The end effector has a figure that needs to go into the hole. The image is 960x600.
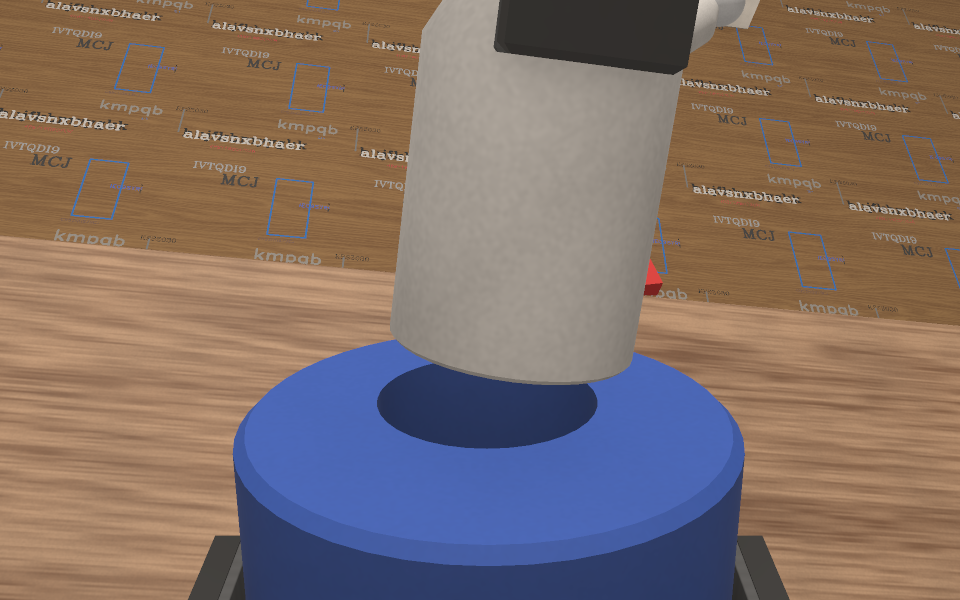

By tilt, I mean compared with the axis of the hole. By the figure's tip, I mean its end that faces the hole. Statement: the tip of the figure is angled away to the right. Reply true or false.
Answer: false

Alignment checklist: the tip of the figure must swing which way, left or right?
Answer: right

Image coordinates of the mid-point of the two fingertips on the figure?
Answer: (550, 56)

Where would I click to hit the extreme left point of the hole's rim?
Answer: (377, 397)

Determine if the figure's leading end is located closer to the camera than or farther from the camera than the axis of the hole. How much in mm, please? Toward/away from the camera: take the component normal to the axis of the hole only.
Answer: 9.2 mm closer

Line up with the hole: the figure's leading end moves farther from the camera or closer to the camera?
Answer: farther

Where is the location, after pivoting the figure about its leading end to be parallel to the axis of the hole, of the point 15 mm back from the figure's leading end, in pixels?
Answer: (511, 202)

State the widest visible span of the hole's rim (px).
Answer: 220

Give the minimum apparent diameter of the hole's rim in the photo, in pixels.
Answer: 91

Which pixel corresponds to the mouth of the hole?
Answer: (487, 398)

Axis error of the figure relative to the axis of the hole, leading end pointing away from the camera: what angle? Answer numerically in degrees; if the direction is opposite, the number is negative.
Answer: -4

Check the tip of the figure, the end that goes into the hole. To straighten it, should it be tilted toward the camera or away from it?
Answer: Away from it

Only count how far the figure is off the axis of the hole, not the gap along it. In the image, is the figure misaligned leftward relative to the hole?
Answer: No

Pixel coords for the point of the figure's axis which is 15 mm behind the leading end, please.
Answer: (530, 201)

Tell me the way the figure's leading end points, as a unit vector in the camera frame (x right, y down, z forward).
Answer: [-0.13, 0.96, 0.25]

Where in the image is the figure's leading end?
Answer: (510, 343)
